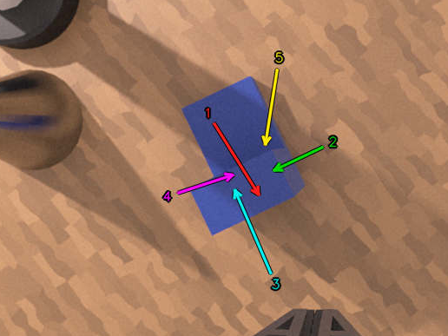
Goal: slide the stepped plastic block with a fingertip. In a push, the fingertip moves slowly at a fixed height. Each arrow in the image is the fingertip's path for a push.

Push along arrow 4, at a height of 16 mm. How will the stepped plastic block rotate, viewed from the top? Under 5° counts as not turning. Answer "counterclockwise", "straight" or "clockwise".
straight
